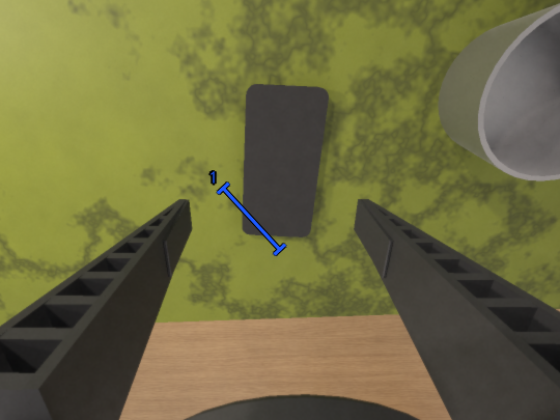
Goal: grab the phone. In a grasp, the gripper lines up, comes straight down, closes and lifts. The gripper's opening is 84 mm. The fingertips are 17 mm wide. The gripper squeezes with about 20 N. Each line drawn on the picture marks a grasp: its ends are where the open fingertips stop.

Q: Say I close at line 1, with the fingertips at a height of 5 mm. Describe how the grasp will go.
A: It slips out as the fingers close.
